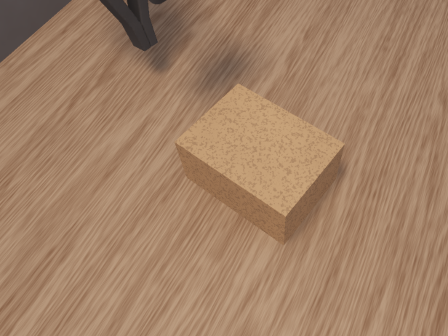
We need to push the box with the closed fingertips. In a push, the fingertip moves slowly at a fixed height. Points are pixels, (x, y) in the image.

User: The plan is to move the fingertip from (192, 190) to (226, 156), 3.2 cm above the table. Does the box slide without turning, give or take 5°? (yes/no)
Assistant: no
